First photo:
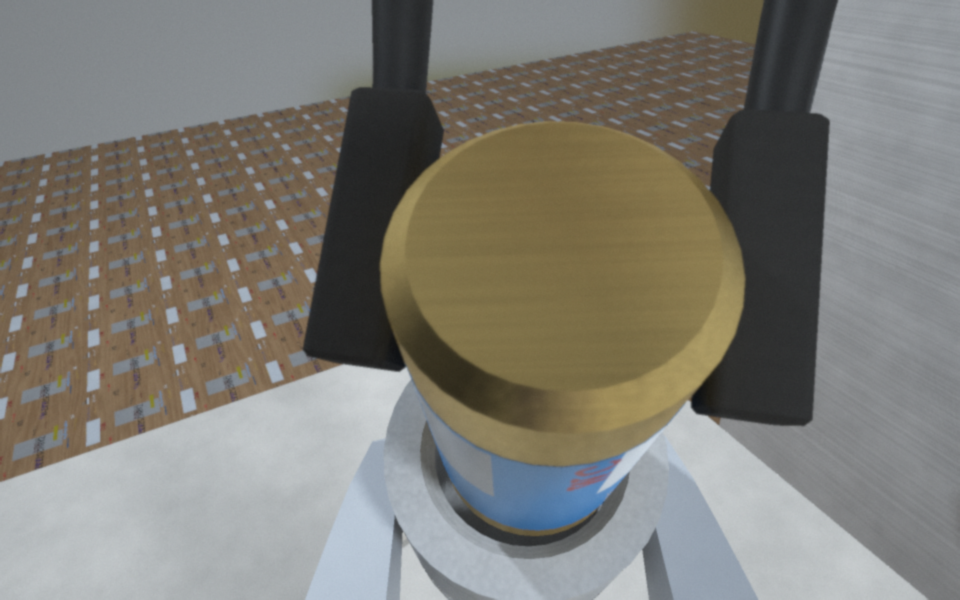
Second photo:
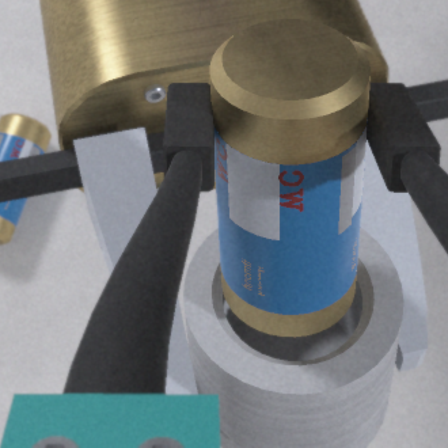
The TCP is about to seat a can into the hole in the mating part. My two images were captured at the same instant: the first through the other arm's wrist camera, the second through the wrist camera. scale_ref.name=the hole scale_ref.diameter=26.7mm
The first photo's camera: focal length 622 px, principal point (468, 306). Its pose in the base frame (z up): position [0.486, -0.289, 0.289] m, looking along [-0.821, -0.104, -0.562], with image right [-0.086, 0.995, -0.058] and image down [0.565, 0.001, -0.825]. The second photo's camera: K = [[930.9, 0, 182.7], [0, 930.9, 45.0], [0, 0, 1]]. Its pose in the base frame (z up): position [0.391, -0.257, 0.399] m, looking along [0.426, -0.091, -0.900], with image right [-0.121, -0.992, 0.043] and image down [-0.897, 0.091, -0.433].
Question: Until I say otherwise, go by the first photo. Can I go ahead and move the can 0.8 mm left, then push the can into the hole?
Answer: Not yet. Tilt the can's rear end 5° away from the camera, pivoting on its leading end. Then make that move, and push it straight in.
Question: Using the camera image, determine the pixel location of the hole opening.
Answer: (524, 448)
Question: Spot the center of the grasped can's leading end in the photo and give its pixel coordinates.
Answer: (530, 446)
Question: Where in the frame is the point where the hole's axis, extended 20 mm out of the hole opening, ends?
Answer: (531, 391)
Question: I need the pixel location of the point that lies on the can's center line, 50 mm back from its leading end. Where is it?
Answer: (555, 276)
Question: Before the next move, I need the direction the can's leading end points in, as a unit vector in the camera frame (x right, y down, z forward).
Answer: [0.05, 0.45, 0.89]
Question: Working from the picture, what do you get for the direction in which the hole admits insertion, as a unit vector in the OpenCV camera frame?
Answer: [0.03, 0.53, 0.85]
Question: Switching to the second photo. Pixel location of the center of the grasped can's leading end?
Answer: (288, 288)
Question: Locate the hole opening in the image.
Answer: (292, 291)
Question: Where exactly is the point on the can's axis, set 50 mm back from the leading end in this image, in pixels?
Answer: (289, 81)
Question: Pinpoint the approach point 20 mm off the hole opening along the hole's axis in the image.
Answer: (293, 226)
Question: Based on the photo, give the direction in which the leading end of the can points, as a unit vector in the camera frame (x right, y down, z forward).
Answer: [0.06, 0.81, 0.59]
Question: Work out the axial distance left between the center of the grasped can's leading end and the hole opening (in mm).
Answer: 1.1 mm
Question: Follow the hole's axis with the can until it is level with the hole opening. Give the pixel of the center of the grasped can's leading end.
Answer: (287, 291)
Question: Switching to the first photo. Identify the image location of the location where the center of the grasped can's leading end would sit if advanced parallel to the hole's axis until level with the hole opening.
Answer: (529, 449)
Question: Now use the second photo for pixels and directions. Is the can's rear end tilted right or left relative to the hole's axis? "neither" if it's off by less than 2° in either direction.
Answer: neither
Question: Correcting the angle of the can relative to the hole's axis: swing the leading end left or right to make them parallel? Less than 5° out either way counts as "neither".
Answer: neither
